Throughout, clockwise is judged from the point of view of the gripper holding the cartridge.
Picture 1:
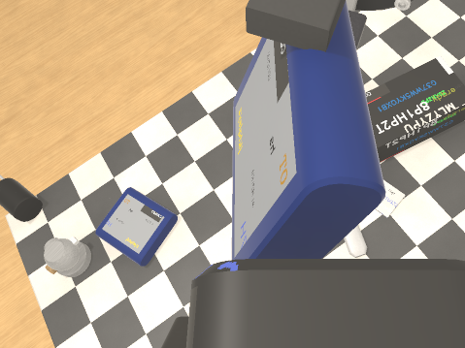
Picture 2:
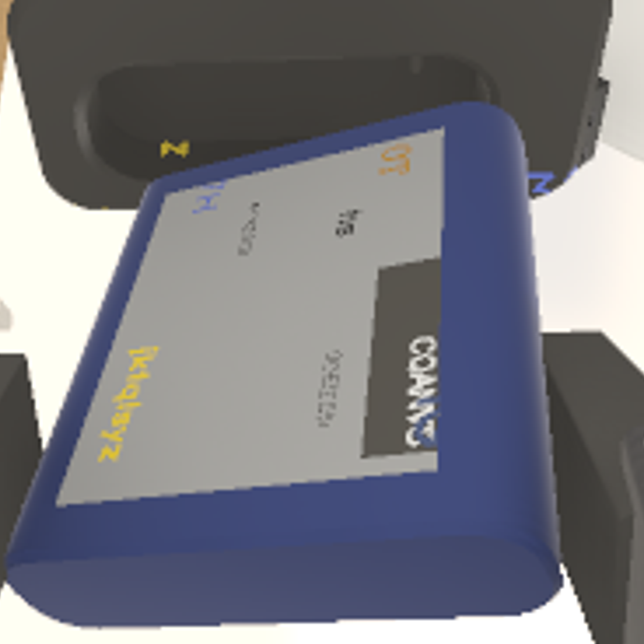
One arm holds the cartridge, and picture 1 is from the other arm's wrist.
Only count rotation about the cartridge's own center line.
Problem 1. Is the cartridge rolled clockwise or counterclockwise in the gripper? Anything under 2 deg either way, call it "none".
Counterclockwise
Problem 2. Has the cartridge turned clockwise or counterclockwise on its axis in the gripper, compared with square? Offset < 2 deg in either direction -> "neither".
Counterclockwise
